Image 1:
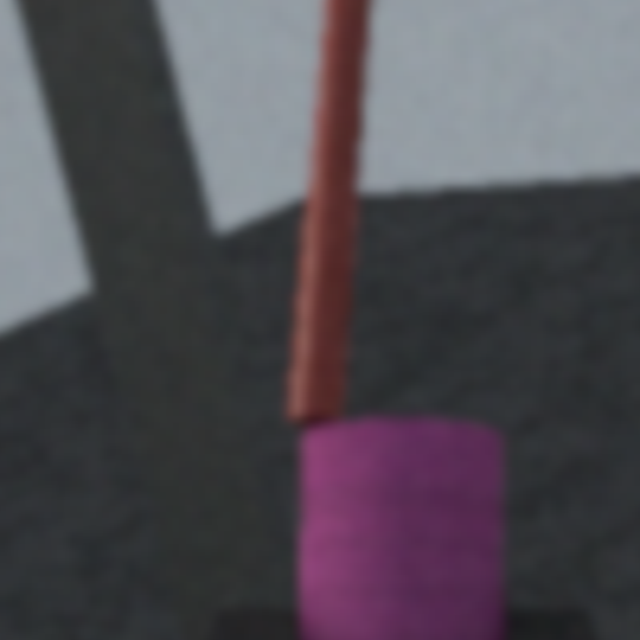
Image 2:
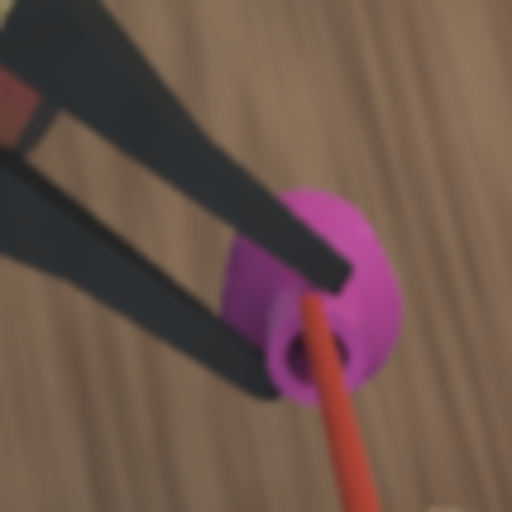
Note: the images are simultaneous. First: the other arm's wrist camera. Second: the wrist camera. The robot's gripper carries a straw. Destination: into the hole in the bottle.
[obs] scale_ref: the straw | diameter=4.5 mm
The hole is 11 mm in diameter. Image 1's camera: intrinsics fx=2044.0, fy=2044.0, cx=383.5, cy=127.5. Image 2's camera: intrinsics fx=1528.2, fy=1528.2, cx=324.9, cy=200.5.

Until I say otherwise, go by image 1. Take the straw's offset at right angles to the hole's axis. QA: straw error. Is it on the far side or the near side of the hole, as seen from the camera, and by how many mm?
Near side, 5 mm
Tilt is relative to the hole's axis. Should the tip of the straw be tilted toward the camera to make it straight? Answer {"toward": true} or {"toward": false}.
{"toward": false}
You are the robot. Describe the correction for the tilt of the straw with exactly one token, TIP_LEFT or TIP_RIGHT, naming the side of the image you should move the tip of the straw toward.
TIP_RIGHT
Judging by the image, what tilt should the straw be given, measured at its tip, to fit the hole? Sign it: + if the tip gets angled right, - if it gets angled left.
4°
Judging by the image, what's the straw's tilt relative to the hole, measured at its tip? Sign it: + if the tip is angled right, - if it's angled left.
-4°
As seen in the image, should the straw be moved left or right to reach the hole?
Right
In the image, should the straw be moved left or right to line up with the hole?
Right
